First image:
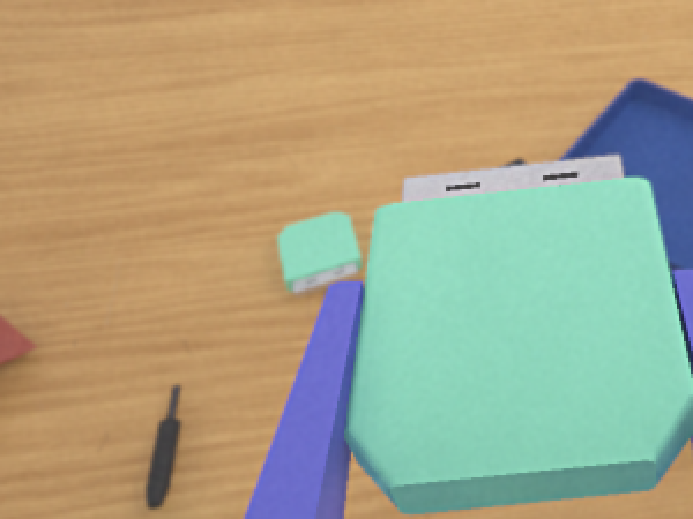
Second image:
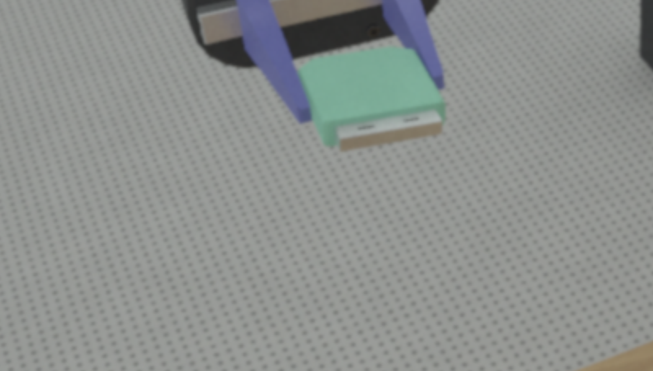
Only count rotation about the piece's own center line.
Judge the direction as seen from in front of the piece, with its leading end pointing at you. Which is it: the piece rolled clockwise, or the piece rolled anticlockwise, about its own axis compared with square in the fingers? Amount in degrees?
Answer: 6 degrees clockwise

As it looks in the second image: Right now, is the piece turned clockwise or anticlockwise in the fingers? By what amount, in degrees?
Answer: 6 degrees clockwise

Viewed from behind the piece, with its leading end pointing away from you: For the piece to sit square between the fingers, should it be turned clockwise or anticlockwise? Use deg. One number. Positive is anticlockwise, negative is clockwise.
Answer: -6

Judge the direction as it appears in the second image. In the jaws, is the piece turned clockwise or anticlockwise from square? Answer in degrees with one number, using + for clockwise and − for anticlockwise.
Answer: 6
